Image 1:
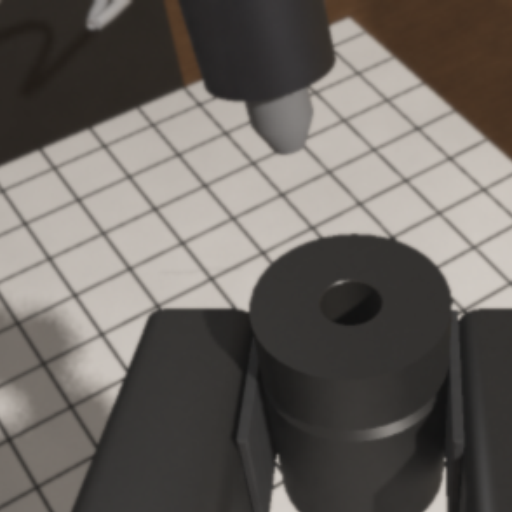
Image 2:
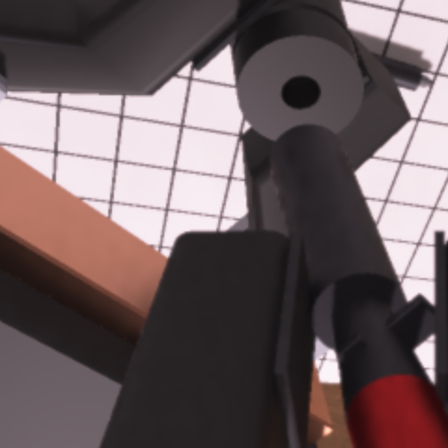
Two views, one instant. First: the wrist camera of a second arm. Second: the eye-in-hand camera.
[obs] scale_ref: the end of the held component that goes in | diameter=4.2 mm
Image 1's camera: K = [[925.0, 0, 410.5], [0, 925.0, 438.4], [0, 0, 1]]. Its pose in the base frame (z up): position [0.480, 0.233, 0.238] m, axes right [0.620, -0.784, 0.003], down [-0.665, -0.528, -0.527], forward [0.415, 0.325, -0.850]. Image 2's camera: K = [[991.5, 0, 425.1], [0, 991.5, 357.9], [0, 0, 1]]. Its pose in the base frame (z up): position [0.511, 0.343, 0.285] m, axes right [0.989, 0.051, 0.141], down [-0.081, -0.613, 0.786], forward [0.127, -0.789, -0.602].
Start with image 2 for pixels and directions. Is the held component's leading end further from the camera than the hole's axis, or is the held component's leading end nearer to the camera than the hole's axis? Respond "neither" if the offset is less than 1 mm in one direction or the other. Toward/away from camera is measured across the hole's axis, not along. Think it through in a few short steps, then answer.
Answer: Image 2: tip at [301, 140], hole at [301, 92]
Image 1: tip at [289, 146], hole at [350, 302]
Let g be the gap along the axis, d the offset away from image 2's camera, and s the offset to the right in image 2
s ≈ -1.1 mm
In image 2 it looks 5.1 mm out along the axis: 0.57 g + 0.82 d + 0.01 s = 5.1
In image 1 it looks 10.4 mm out along the axis: 0.7 g - 0.43 d + 0.57 s = 10.4
Solving: g = 13.7 mm, d = -3.3 mm
=> nearer
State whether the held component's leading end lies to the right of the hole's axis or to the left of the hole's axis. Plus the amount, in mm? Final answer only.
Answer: 1.1 mm left
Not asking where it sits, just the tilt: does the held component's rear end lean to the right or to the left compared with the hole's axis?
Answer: right
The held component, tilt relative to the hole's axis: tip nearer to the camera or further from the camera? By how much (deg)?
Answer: 12° further
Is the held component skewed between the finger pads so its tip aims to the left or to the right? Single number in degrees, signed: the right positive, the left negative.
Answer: -14
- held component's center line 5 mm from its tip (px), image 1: [270, 72]
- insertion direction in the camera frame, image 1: [0.00, 0.59, 0.81]
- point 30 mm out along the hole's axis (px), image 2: [335, 259]
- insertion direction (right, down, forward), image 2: [-0.20, -0.75, 0.63]
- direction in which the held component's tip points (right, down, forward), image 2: [-0.24, -0.59, 0.77]
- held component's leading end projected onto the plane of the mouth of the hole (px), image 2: [287, 71]
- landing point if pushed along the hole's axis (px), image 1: [308, 294]
